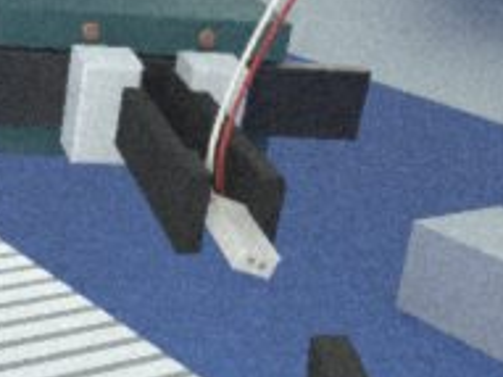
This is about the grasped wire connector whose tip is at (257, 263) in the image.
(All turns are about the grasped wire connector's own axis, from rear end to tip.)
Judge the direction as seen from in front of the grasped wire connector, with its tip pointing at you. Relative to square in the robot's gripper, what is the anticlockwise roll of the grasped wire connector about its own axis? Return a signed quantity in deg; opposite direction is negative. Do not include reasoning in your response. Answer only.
-18
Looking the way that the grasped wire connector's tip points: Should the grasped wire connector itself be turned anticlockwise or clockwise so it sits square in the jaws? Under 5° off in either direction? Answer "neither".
clockwise
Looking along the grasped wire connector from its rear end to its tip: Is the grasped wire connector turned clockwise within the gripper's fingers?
no
